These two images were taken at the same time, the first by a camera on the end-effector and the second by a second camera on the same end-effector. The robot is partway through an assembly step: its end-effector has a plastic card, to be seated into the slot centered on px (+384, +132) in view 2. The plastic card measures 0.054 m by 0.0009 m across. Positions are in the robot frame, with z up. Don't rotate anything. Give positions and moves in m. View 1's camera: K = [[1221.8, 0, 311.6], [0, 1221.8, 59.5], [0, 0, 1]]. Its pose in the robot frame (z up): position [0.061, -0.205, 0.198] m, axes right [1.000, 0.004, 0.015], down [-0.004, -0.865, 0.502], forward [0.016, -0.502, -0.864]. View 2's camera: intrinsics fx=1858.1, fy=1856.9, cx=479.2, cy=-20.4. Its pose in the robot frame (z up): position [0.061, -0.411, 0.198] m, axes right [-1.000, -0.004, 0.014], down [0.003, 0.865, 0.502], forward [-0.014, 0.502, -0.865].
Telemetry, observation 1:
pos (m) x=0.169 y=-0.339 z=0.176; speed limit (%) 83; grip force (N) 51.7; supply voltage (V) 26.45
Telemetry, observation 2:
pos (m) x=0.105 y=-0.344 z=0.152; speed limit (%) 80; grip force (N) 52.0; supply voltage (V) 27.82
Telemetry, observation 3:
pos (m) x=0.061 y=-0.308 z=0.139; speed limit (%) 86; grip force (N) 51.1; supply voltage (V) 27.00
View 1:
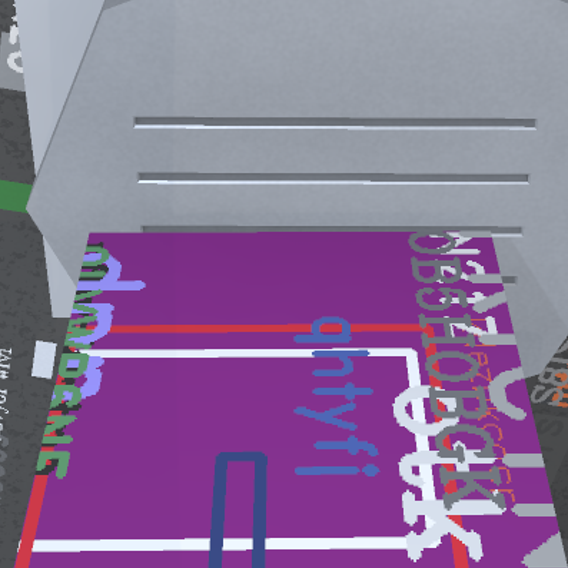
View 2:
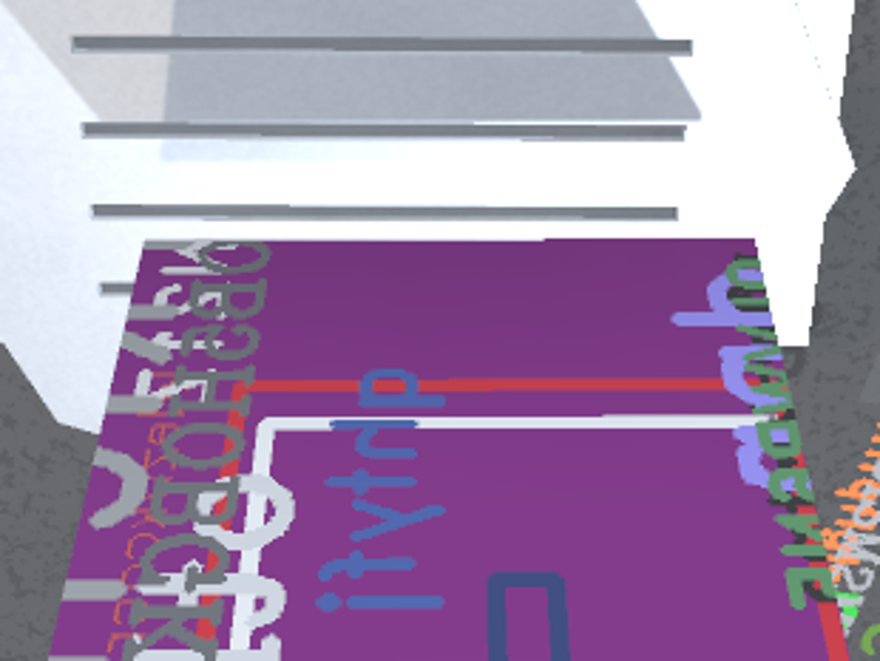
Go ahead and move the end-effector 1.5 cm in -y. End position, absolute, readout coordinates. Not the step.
x=0.061 y=-0.323 z=0.139
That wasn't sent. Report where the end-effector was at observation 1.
x=0.169 y=-0.339 z=0.176
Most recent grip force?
51.1 N
